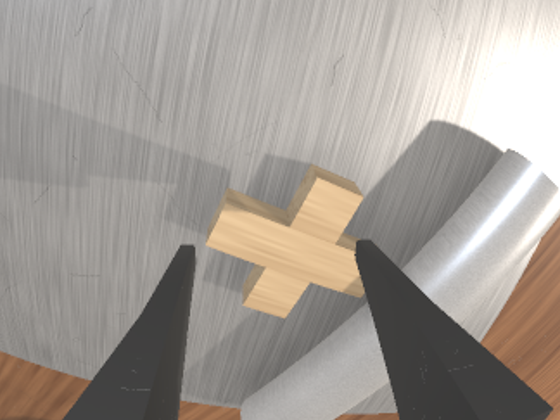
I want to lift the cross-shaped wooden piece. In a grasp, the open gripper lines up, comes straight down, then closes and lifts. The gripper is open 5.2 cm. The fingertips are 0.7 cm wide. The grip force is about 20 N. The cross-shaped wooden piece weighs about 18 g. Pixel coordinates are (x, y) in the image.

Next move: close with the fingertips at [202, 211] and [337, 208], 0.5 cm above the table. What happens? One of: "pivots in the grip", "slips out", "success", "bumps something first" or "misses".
bumps something first
